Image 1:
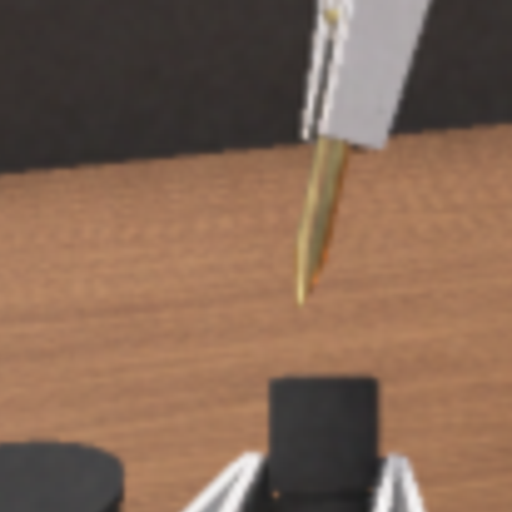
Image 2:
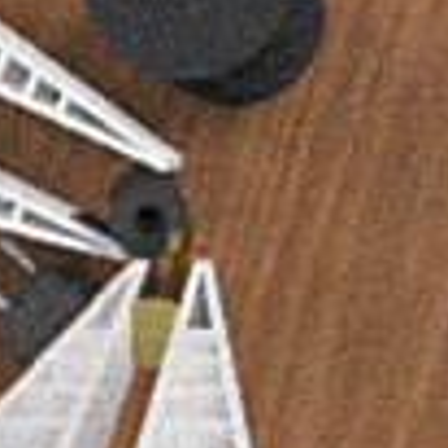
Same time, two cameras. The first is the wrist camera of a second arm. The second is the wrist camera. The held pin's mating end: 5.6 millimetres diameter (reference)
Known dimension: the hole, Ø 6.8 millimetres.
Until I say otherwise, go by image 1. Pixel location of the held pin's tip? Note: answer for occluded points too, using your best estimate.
(299, 308)
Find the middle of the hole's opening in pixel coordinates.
(324, 378)
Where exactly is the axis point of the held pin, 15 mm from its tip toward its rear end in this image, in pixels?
(318, 218)
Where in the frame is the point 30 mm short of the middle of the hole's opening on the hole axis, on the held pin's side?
(323, 191)
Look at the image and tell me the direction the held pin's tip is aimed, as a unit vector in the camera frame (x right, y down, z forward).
[-0.21, 0.98, 0.01]
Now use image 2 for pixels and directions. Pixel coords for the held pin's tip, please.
(191, 222)
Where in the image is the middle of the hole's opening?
(149, 220)
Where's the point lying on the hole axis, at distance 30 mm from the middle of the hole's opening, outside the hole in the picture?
(157, 255)
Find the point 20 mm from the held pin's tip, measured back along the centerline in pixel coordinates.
(178, 262)
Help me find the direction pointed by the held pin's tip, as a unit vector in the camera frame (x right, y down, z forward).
[-0.01, -0.30, 0.95]
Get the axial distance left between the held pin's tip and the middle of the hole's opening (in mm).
12.1
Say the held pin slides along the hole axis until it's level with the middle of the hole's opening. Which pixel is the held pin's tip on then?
(186, 210)
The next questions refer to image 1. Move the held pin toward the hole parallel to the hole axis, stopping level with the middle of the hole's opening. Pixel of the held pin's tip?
(299, 382)
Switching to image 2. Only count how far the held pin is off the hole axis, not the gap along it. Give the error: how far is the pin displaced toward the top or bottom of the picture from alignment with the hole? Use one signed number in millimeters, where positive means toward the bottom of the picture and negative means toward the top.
-1.9 mm
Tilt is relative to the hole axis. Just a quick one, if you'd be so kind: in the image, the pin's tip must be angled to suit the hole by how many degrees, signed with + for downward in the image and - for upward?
+9.3°
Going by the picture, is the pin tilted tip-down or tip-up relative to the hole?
tip-up
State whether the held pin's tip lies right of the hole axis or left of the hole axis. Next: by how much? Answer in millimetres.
7.8 mm right
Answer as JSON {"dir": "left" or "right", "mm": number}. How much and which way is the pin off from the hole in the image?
{"dir": "right", "mm": 7.8}
